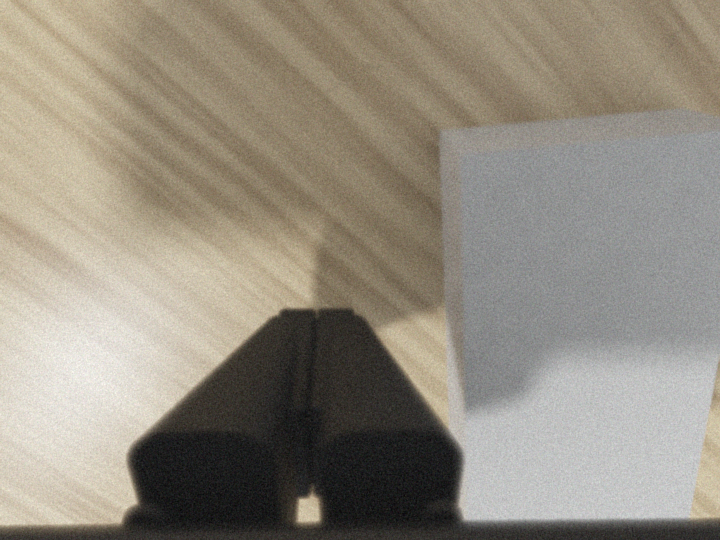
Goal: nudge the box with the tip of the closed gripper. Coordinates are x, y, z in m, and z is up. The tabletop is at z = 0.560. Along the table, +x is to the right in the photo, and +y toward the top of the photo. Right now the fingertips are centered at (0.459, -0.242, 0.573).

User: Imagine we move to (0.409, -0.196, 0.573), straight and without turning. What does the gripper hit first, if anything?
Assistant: Nothing

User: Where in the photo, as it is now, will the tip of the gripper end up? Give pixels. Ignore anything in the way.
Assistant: (15, 114)

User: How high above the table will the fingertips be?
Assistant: 0.013 m

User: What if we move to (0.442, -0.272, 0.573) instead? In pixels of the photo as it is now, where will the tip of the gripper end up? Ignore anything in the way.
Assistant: (248, 465)

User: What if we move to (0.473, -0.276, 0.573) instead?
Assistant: (387, 477)

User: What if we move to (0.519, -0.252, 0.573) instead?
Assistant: (608, 387)

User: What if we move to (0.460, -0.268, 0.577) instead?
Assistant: (328, 465)

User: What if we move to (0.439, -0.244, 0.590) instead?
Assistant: (198, 407)

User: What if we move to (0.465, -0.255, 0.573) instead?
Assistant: (347, 400)
